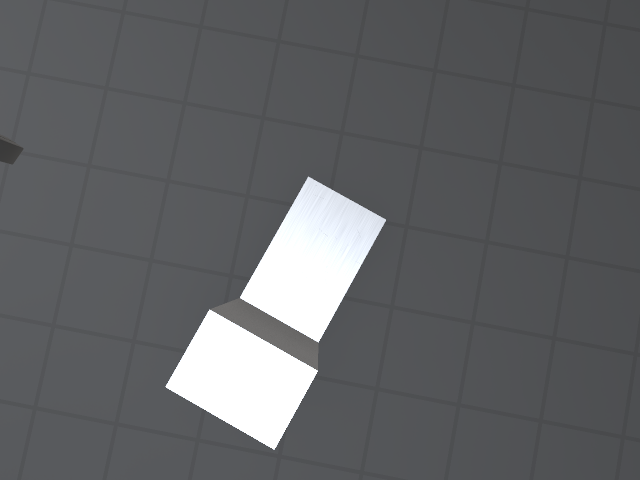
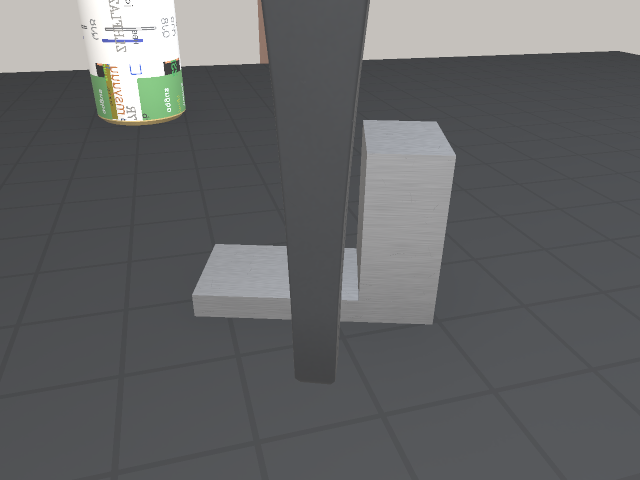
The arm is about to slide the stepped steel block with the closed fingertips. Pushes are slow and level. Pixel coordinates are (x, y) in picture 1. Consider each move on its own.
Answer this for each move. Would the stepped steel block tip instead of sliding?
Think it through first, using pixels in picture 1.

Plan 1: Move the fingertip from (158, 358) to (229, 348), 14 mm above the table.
Center of mass: (271, 331)
The push is 14 mm up, and the edge of the base is 30 mm past the center of mass.
Tipping takes table friction over about 2.1, and most tables have less.
Answer: No.

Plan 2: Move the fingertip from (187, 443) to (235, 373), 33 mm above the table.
Center of mass: (271, 331)
The push is 33 mm up, and the edge of the base is 68 mm past the center of mass.
Tipping takes table friction over about 2.1, and most tables have less.
Answer: No.
